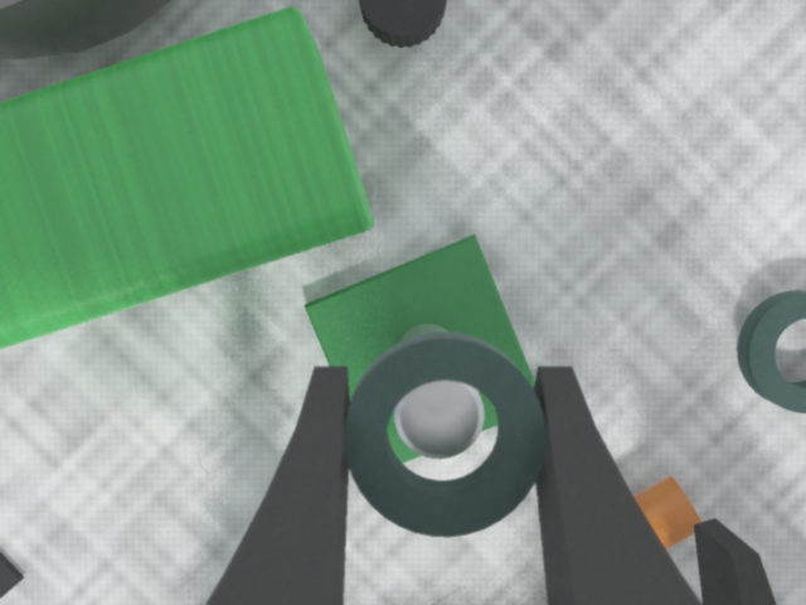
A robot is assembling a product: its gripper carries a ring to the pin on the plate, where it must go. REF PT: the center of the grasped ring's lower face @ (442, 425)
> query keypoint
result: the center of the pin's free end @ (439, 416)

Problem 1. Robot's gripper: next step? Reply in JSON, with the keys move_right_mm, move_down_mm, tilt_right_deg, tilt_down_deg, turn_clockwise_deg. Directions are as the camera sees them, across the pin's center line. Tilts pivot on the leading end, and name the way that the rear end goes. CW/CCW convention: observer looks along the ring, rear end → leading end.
{"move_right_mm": -0.1, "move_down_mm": 0.3, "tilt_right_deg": 0, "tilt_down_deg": 0, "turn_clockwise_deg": 0}
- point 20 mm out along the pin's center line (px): (446, 452)
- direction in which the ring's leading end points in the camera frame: [0.00, -0.09, 1.00]
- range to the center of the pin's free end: 12.6 cm
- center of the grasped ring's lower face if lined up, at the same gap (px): (441, 428)
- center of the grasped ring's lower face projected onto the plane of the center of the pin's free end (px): (440, 413)
